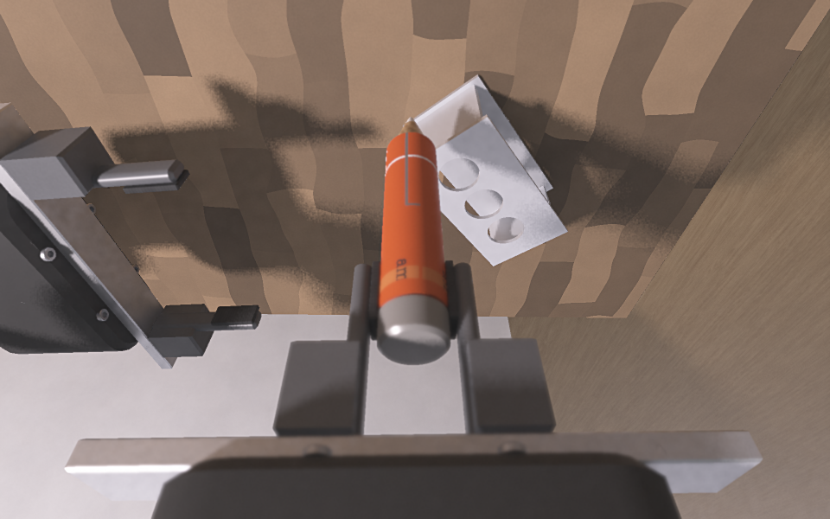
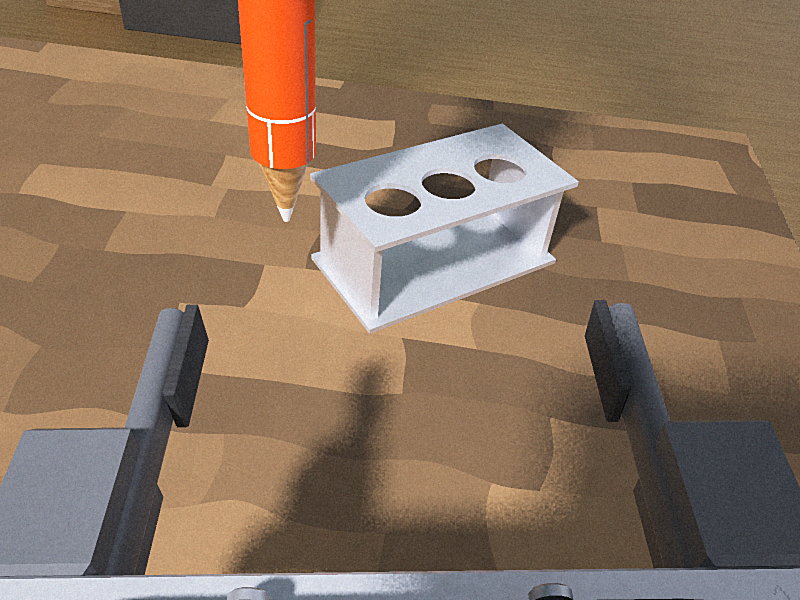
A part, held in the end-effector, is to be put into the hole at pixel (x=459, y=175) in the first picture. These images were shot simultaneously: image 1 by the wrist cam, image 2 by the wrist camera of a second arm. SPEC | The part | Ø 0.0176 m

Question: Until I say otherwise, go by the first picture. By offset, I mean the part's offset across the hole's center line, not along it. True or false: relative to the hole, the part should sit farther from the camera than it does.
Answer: True

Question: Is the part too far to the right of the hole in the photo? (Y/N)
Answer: N

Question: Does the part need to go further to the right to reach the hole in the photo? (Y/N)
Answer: Y
